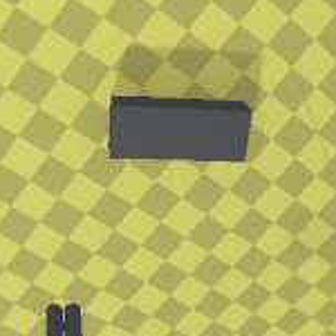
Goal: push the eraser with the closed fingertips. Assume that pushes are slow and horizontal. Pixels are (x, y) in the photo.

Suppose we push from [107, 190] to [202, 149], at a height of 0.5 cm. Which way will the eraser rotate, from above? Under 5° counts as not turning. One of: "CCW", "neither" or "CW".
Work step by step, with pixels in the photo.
In the photo, it goes mostly right.
The center of mass is at [179, 128].
The push's line passes below the center of mass.
Pushing right, below the center of mass, turns it counterclockwise.
Answer: CCW
